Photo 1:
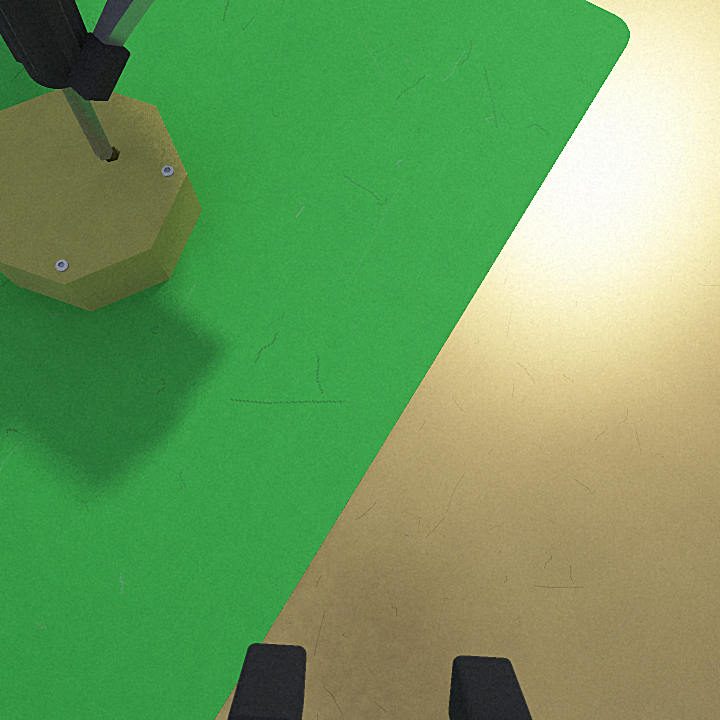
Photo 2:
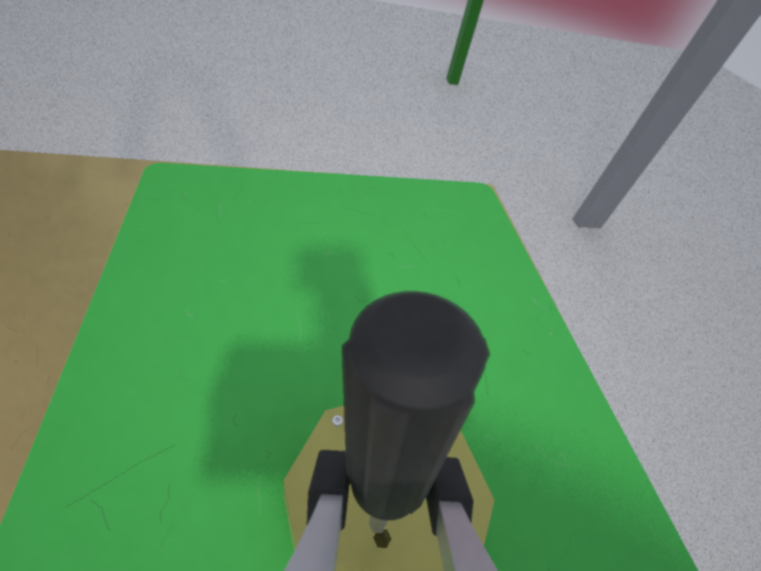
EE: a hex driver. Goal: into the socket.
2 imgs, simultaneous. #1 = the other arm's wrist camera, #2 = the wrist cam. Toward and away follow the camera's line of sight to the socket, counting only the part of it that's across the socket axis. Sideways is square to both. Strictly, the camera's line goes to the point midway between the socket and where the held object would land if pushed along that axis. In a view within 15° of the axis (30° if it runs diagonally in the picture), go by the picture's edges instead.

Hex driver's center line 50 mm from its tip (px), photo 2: (385, 488)
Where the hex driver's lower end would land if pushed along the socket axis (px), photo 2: (374, 528)
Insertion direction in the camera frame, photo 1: [-0.01, 0.29, 0.96]
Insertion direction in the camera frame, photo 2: [-0.16, 0.65, 0.74]
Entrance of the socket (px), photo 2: (382, 538)
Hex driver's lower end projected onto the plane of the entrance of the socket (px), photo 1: (110, 164)
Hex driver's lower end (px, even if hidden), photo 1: (104, 153)
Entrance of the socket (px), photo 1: (111, 154)
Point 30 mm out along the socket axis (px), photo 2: (396, 521)

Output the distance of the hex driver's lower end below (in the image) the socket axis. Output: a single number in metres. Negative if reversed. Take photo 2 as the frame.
-0.0034

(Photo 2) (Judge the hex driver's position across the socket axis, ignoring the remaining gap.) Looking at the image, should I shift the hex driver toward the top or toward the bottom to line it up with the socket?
Shift it toward the bottom of the image.
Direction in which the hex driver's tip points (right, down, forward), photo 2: [-0.05, 0.65, 0.76]
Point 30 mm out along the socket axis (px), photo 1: (85, 109)

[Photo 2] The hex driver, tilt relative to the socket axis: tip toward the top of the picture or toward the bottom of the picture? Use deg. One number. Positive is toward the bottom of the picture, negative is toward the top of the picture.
0

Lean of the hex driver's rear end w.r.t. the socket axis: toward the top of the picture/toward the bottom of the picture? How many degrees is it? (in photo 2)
0°
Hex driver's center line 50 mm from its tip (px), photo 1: (68, 79)

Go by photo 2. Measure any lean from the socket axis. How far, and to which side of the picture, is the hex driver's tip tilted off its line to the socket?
7° to the right

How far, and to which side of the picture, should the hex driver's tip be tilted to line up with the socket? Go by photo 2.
7° to the left
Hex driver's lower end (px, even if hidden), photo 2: (377, 524)
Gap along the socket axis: 0.0080 m

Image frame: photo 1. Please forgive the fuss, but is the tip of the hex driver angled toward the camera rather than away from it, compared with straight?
No
